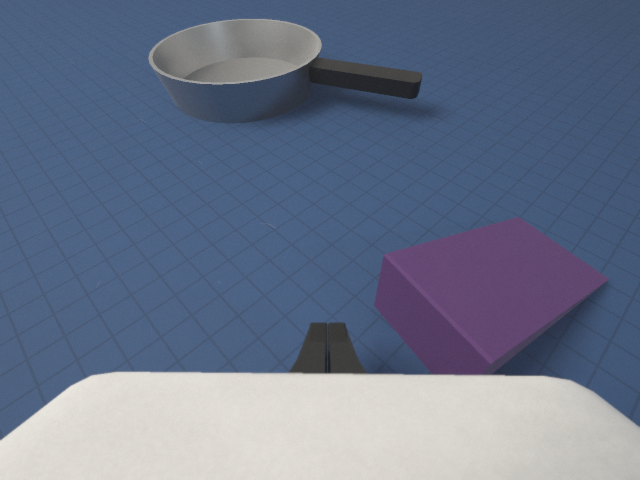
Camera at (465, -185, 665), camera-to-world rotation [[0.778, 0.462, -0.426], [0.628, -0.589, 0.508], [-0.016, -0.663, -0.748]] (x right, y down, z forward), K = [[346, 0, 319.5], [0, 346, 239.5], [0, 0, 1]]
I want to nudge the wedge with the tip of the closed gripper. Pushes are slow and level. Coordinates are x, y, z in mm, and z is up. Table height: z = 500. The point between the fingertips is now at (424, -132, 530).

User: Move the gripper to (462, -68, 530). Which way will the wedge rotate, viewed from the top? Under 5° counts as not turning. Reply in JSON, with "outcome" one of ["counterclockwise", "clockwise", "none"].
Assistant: {"outcome": "none"}
